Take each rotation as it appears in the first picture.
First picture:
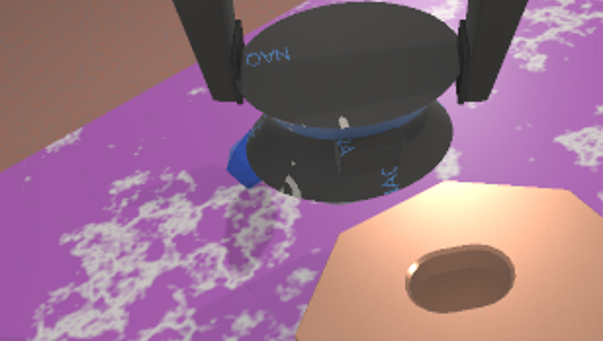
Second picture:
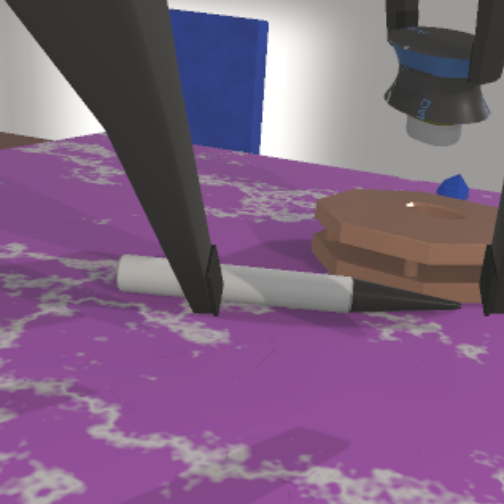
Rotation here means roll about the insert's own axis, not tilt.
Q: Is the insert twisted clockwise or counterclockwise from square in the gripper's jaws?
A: counterclockwise
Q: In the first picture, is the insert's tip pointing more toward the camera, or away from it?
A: away
